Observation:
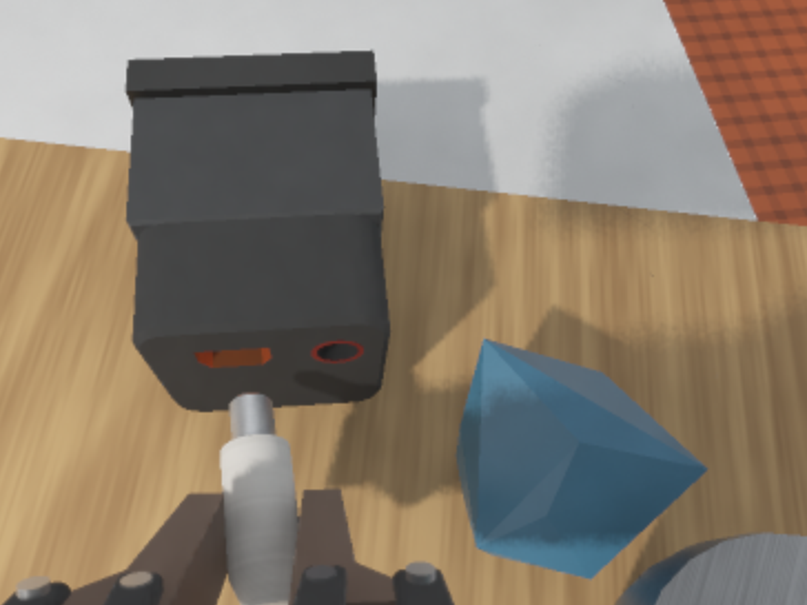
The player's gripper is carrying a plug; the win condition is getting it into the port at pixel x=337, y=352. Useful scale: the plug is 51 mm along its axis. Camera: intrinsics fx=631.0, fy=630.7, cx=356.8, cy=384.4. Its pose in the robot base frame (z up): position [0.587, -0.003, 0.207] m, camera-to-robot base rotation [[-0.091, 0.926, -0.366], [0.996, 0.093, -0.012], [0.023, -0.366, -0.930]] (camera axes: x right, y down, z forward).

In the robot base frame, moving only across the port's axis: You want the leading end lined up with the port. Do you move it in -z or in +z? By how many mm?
1.9 mm -z
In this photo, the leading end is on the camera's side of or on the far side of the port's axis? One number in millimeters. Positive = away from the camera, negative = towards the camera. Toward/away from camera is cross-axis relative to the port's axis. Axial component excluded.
-0.7
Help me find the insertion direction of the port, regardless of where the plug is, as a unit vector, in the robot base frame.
[-0.99, -0.17, 0.00]
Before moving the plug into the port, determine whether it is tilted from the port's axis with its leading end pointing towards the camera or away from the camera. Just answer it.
away
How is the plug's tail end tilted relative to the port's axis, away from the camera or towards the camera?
towards
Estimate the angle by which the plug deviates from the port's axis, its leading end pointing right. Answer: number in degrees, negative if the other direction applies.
-5
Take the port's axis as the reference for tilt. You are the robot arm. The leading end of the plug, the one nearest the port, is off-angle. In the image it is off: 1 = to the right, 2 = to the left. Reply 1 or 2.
2
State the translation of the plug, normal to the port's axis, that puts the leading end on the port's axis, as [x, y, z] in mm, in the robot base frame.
[-3.8, 22.2, -1.9]
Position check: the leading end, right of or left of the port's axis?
left
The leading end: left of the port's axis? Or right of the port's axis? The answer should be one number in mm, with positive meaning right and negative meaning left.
-22.6
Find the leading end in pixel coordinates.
(250, 399)
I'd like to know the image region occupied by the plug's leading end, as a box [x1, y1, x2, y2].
[235, 391, 265, 407]
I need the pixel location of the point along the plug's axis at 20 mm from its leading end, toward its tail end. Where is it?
(257, 473)
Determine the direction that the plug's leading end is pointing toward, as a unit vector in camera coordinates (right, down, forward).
[-0.17, -0.85, 0.50]
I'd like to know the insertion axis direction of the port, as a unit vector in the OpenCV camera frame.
[-0.08, -0.93, 0.36]
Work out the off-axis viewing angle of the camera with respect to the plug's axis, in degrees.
60
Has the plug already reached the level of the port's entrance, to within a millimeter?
no
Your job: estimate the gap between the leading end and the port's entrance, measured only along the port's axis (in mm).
12.4
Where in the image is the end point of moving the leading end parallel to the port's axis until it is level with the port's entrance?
(249, 354)
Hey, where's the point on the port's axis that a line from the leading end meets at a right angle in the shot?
(340, 396)
